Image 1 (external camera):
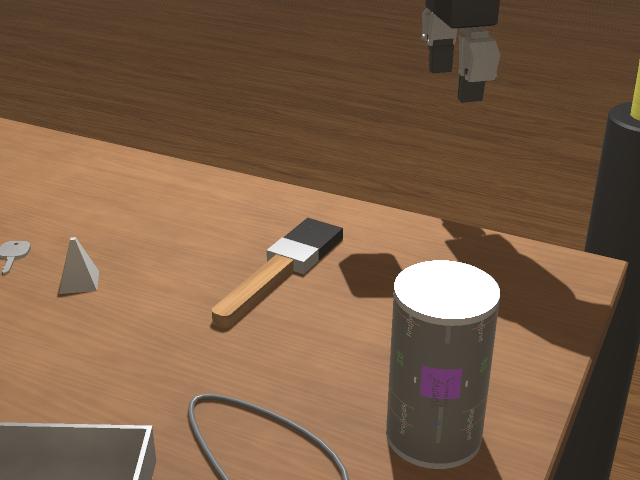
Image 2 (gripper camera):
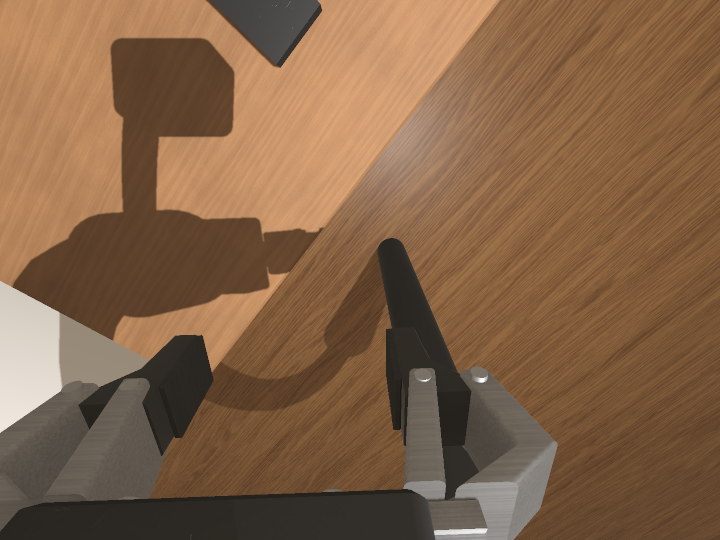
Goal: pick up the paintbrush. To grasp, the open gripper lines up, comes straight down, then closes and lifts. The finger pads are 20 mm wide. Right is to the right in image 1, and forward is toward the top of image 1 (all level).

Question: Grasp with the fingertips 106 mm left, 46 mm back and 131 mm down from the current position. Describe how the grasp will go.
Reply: It slips out as the fingers close.
